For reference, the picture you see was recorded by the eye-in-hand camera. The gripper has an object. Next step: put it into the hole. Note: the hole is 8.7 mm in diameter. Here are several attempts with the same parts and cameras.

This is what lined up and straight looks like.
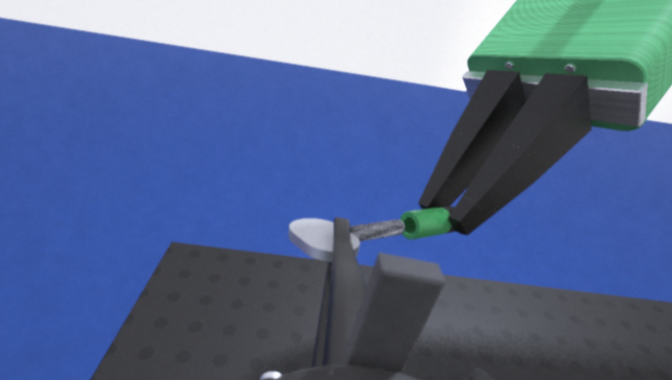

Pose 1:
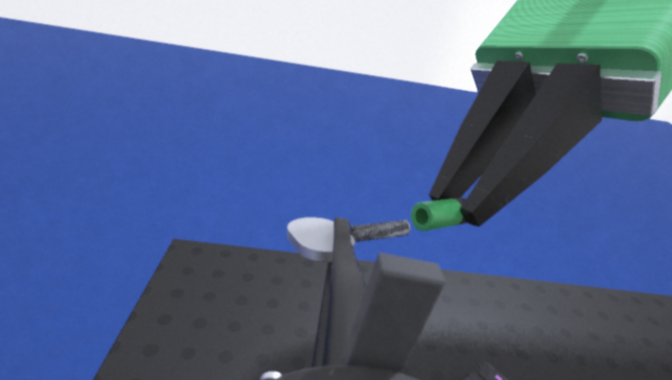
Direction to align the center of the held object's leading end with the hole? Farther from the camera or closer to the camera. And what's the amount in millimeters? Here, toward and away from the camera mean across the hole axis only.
0 mm

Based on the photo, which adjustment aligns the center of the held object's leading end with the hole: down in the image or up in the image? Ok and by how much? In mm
Up, 4 mm

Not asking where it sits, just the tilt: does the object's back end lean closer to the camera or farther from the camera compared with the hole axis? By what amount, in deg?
Farther, 9 degrees
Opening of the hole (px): (421, 216)
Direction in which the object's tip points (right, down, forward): [0.90, -0.09, 0.43]

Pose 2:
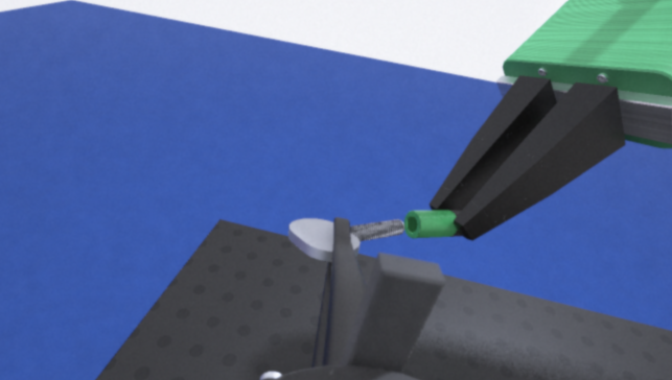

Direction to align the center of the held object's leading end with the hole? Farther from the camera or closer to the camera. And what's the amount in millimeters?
Farther, 6 mm

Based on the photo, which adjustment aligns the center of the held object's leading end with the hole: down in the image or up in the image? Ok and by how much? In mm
Up, 1 mm

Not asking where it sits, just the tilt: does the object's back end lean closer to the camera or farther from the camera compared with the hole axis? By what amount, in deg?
Closer, 10 degrees
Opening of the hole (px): (411, 224)
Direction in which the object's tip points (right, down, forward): [0.82, -0.11, 0.57]

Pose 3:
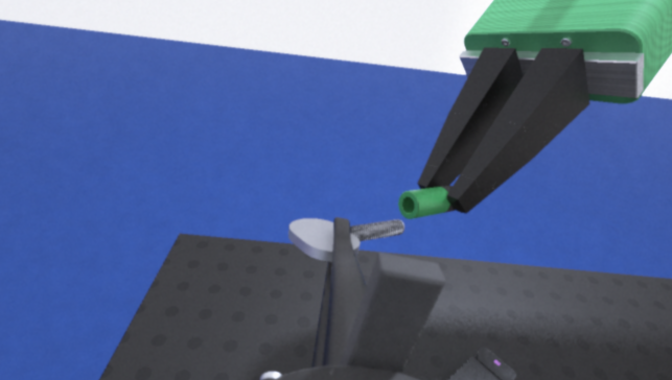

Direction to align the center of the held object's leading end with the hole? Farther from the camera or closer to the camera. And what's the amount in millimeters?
Farther, 1 mm

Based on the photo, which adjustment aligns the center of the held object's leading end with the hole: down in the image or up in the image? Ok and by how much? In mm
Up, 10 mm

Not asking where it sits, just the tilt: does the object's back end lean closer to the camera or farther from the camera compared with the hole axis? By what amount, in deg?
Closer, 1 degree
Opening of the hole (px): (407, 205)
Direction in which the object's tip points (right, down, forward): [0.82, -0.11, 0.57]

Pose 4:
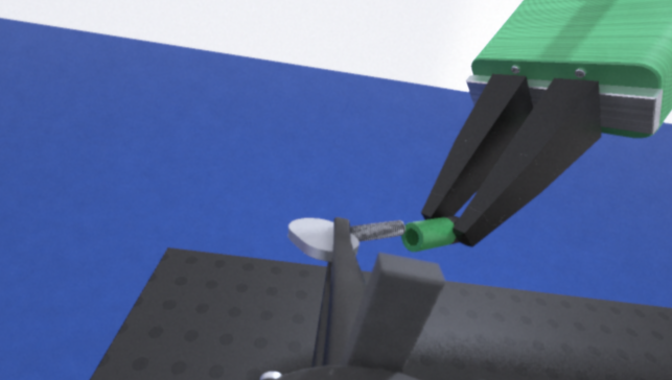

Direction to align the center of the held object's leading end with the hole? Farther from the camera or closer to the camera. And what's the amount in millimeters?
Closer, 5 mm

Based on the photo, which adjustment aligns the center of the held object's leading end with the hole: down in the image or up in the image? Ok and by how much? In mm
Down, 6 mm

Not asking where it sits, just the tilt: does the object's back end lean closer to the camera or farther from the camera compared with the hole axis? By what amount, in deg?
Farther, 1 degree
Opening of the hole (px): (411, 237)
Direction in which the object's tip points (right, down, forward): [0.83, -0.09, 0.55]

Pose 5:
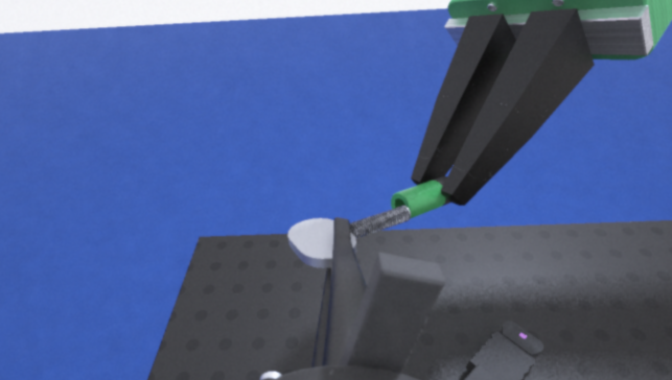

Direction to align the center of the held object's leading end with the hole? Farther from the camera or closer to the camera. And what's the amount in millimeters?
Farther, 6 mm

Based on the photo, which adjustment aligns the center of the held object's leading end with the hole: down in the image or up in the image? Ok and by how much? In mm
Up, 4 mm

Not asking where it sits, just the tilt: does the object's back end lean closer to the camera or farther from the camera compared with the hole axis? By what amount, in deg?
Farther, 4 degrees
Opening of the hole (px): (399, 207)
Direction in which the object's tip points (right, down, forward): [0.88, -0.28, 0.39]

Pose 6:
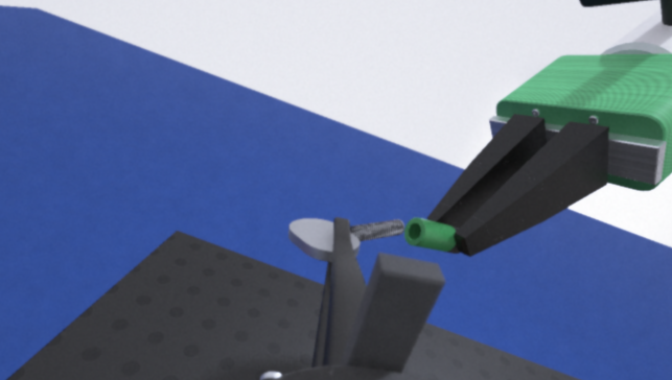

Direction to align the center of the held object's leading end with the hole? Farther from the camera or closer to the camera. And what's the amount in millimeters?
Closer, 1 mm

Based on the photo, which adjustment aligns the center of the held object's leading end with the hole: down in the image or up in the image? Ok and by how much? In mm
Down, 1 mm

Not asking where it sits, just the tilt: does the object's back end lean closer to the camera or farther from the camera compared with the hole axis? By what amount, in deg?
Closer, 3 degrees
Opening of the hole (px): (414, 231)
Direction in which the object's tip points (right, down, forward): [0.82, -0.11, 0.57]
